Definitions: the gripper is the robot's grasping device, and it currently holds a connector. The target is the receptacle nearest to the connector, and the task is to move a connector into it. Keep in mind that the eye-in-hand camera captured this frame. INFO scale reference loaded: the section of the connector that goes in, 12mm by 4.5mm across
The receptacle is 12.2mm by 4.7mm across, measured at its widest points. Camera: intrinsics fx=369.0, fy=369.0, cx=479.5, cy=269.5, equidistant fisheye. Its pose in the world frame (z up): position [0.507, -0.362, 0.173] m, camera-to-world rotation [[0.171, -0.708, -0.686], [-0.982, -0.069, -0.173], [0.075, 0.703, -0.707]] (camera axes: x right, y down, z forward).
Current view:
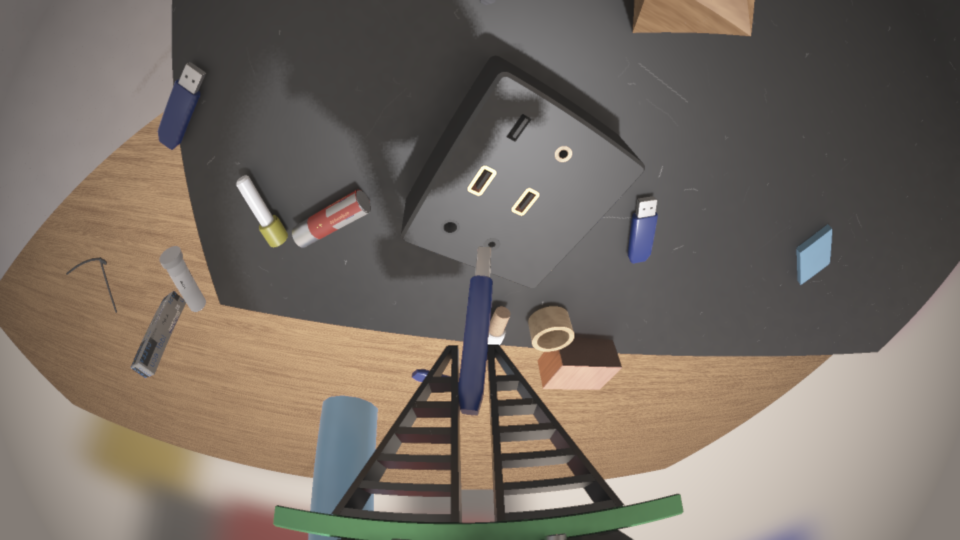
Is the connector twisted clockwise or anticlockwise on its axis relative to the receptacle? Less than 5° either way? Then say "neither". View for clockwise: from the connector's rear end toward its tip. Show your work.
Across its tip, its midline runs from (478, 255) to (491, 256)
Matched to the receptacle, that would run from (479, 253) to (490, 258)
So it's rolled about 31° anticlockwise
Answer: Anticlockwise
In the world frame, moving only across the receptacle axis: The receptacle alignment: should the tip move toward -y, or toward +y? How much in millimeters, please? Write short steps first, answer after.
Move to the right ≈ 2.8 mm, along [0.28, -0.96, 0.00]
Move further from the camera ≈ -1.2 mm, along [-0.96, -0.28, 0.00]
y: 2.8 × -0.96 + -1.2 × -0.28 = -2.4 mm
Answer: 2.4 mm -y
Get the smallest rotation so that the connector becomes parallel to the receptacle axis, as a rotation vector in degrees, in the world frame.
[6, 17, 0]
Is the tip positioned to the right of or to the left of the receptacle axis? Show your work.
Tip at (484, 256), receptacle at (481, 181)
Gap along the axis ≈ 46.8 mm
Pushed straight in, it lands at (475, 184)
Its miss has a component of 6.4 px to the left
Scale that way ≈ 2.28 px/mm
Offset = 6.4 / 2.28 = 2.8 mm
Answer: Left
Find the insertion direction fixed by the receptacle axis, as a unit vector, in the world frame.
[0.00, 0.00, -1.00]
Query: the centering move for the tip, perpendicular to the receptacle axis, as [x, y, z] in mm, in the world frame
[1.9, -2.4, 0.0]
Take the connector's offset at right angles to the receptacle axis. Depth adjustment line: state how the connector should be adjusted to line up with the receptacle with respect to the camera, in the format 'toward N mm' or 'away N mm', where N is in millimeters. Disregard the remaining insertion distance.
toward 1.2 mm
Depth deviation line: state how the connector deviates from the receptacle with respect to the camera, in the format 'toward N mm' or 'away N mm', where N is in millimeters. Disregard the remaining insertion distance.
away 1.2 mm
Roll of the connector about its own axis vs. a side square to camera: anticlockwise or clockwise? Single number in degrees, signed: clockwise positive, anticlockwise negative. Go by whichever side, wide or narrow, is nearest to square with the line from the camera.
-3
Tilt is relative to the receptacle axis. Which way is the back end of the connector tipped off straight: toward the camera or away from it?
The back end is tipped away from the camera.
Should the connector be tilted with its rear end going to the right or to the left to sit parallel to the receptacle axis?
Right
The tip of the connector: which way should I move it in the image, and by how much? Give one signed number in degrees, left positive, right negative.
11°
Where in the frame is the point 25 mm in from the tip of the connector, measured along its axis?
(478, 324)
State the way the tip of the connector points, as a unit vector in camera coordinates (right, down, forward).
[0.09, -0.87, 0.49]
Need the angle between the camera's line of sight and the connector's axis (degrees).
59
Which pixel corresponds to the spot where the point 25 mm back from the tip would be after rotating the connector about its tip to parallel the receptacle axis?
(491, 313)
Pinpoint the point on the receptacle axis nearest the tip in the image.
(492, 252)
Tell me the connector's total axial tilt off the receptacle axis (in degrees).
18
